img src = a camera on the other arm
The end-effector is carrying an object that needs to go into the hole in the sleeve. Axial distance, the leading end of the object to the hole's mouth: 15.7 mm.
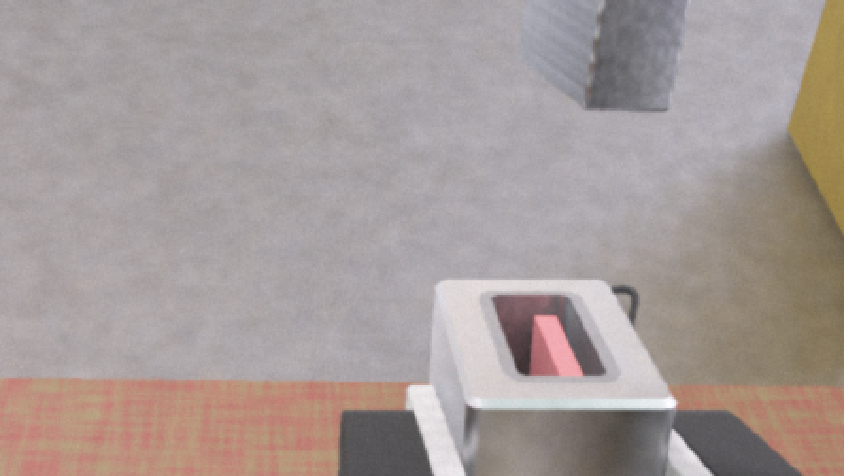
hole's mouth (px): (545, 333)
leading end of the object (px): (588, 84)
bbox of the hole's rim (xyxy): [489, 295, 608, 376]
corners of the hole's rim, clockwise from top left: (489, 295), (568, 295), (608, 376), (518, 376)
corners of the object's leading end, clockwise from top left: (515, 59), (592, 61), (672, 113), (583, 112)
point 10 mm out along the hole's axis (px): (562, 171)
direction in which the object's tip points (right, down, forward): [-0.04, 0.86, 0.51]
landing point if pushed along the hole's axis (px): (556, 359)
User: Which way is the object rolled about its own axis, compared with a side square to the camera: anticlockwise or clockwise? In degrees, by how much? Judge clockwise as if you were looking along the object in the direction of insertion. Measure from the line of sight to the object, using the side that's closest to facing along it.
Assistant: 20.3° anticlockwise
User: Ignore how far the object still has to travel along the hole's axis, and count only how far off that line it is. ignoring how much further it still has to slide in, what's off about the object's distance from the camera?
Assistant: it's too close
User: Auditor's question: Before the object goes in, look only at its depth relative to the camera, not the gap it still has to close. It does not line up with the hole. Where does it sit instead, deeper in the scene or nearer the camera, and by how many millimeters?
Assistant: Nearer the camera, 4 mm
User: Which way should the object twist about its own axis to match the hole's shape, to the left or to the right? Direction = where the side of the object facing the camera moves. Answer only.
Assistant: left
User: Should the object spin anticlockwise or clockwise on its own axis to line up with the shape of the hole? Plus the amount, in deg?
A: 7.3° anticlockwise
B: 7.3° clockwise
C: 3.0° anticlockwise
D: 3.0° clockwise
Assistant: B
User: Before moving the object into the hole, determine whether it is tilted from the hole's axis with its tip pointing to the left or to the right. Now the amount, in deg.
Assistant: 2.3° left
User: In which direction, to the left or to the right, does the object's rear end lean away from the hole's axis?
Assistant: right
